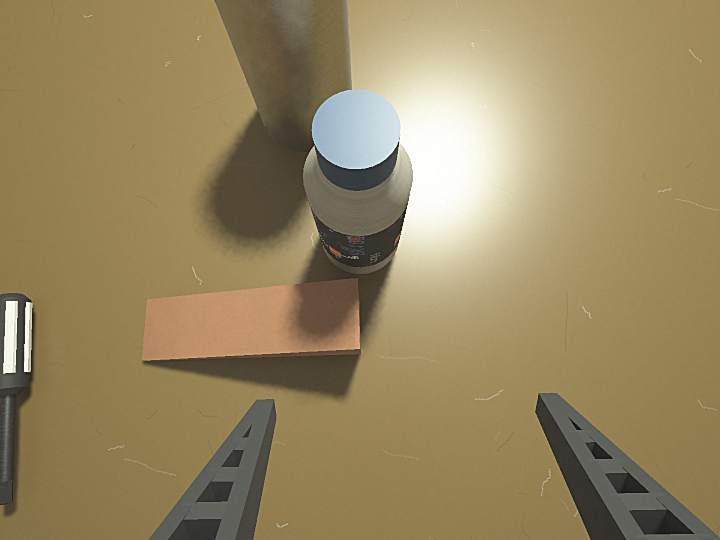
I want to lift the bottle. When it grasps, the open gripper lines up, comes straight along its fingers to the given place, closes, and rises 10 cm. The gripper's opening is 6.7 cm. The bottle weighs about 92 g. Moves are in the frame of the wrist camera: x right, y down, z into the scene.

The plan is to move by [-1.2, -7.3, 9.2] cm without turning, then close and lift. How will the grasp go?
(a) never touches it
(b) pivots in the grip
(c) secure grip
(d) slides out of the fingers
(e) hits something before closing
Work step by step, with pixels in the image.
Open fingertips: [286, 188] and [431, 184]
Their height above the table: 4.2 cm
Way in: clear.
The fingers overlap it by 4.8 cm from their tips.
Width at the pads: 4.1 cm
Once gripped, the pads press on it head-on.
Weight: about 92 g
Center of mass: [359, 202]
The pads can hold that.
Answer: c
